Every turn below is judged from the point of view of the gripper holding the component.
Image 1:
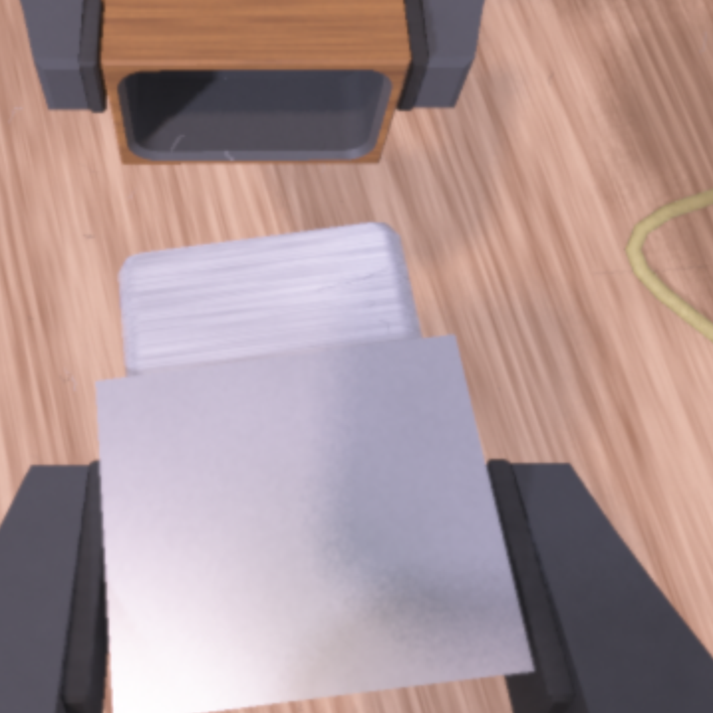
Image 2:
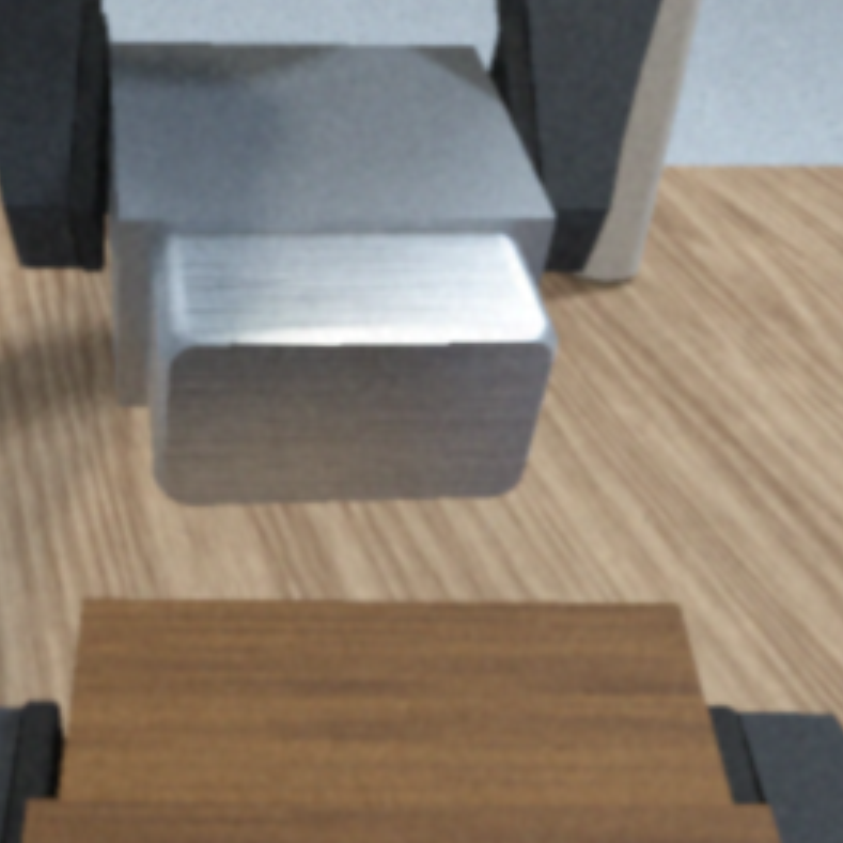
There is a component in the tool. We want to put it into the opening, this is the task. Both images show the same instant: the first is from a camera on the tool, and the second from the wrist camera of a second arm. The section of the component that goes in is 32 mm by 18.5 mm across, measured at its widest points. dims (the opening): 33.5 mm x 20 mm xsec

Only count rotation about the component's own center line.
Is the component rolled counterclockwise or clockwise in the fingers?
counterclockwise
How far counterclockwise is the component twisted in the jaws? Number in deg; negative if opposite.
+4
